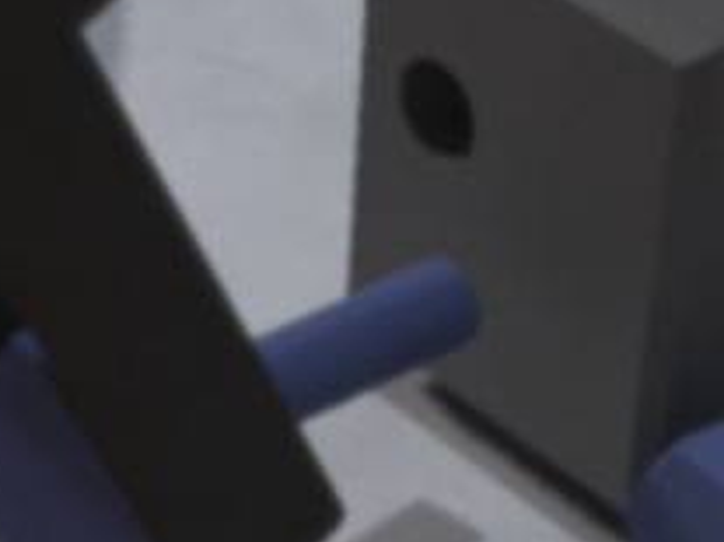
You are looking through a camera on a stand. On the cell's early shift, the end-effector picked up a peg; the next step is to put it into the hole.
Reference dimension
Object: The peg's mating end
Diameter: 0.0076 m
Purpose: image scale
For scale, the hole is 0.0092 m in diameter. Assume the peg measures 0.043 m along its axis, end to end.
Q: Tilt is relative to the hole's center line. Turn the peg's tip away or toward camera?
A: toward

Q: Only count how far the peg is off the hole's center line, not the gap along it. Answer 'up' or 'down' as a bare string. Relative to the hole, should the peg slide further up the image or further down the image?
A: up
